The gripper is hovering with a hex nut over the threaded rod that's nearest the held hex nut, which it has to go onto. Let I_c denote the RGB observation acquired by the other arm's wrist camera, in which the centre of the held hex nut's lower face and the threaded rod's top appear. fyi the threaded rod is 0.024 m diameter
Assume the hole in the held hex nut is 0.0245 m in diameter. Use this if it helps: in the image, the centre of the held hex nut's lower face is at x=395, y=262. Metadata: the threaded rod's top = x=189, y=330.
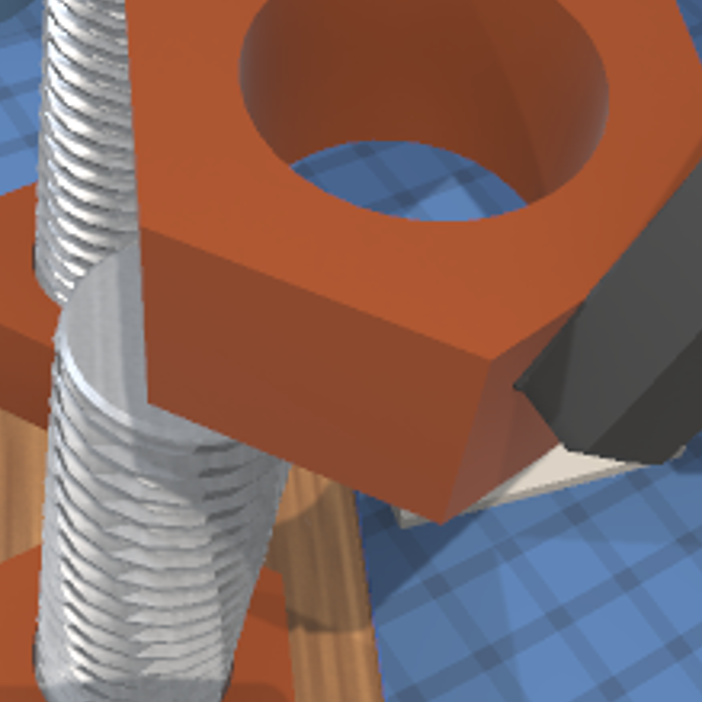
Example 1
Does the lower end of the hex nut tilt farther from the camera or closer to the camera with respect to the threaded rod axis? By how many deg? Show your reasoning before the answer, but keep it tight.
If it were straight, the hex nut would be seen about 44° from end-on
It's seen about 37° from end-on
Its top leans 44 - 37 = 7° closer to the camera, so its lower end points farther from the camera
Answer: Farther, 7°

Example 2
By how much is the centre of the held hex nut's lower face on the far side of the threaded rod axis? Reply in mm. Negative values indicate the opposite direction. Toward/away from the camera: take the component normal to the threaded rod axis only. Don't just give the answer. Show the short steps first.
Lower end at x=395, y=262, threaded rod at x=189, y=330
Gap along the axis ≈ 20.4 mm
Pushed straight on, it lands at x=347, y=422
Its miss has a component of 54.8 px closer to the camera
Scale that way ≈ 9.07 px/mm
Offset = 54.8 / 9.07 = 6.0 mm
Answer: -6.0
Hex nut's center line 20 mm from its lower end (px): x=425, y=77
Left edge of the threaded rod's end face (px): x=70, y=302
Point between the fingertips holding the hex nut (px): x=389, y=187
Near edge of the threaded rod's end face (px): x=161, y=426
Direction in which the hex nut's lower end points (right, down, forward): [0.09, 0.65, 0.75]
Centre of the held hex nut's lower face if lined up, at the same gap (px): x=215, y=165
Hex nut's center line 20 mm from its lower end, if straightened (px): x=452, y=60
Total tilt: 8°
